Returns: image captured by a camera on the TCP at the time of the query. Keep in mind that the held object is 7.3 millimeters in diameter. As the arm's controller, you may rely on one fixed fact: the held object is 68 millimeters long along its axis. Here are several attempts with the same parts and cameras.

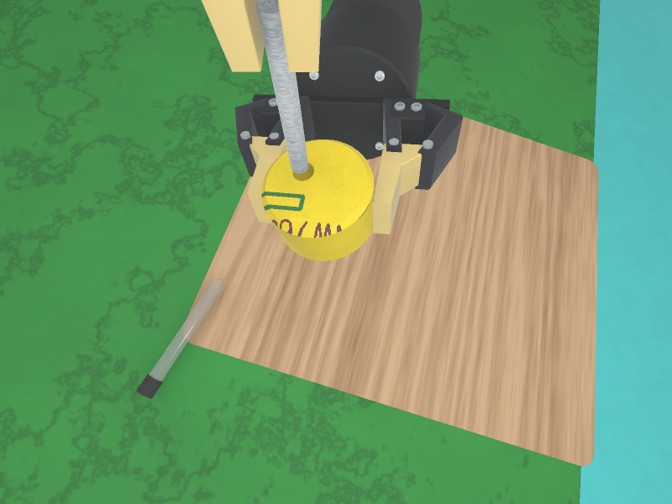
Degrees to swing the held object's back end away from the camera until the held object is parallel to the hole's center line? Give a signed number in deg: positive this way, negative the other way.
+3

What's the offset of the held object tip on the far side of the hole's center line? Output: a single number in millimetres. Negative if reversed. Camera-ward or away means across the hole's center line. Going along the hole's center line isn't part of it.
+1.6
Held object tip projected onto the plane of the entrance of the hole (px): (300, 169)
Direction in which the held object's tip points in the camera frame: [0.01, 0.37, 0.93]

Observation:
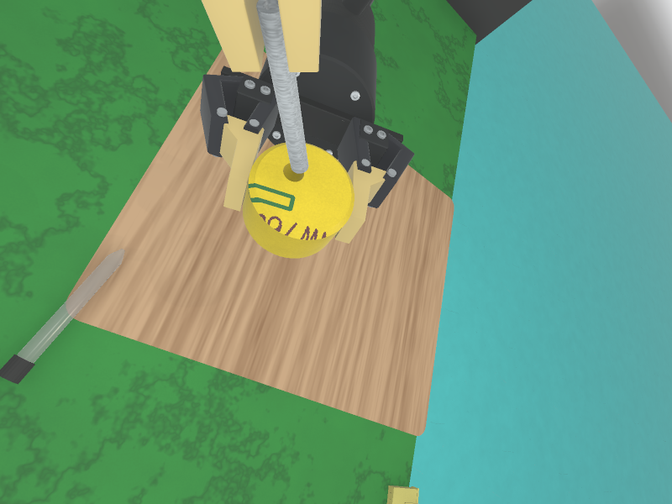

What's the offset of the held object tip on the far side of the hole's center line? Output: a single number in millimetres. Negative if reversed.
-0.6
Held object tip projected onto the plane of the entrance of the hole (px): (296, 174)
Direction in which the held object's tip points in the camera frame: [0.01, 0.37, 0.93]

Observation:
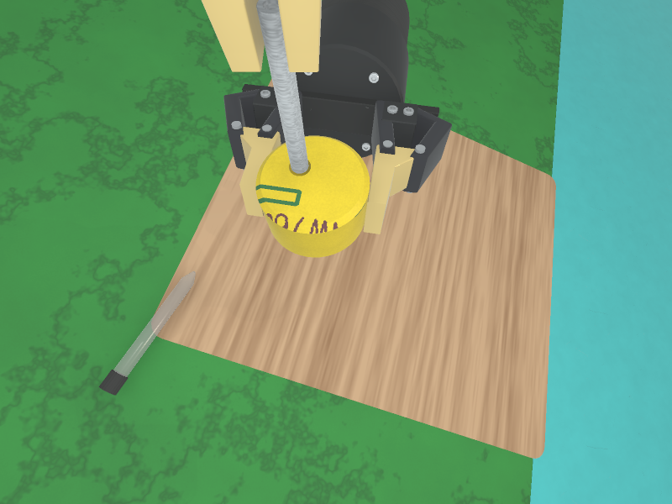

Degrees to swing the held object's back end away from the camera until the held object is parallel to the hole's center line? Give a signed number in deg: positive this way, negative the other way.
0

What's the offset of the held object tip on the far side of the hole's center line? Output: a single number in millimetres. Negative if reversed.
0.0
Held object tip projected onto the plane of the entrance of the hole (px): (299, 166)
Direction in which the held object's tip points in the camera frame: [0.01, 0.37, 0.93]

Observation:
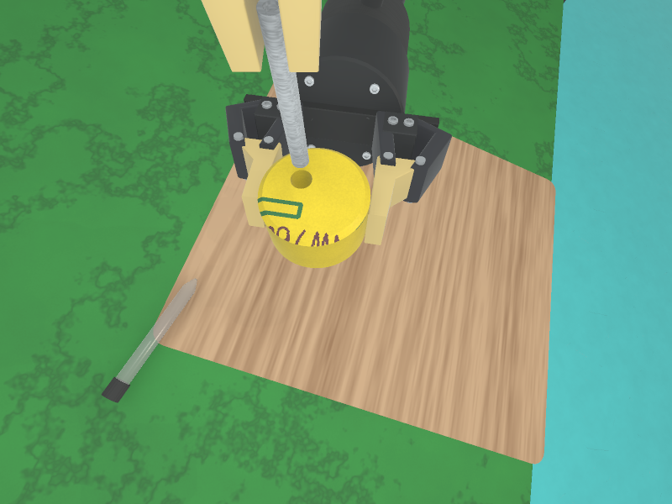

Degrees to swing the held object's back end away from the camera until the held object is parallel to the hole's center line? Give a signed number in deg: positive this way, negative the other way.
+3

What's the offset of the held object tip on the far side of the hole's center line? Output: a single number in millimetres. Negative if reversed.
+6.7
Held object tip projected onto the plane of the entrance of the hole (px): (301, 165)
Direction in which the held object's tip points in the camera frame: [0.02, 0.33, 0.95]
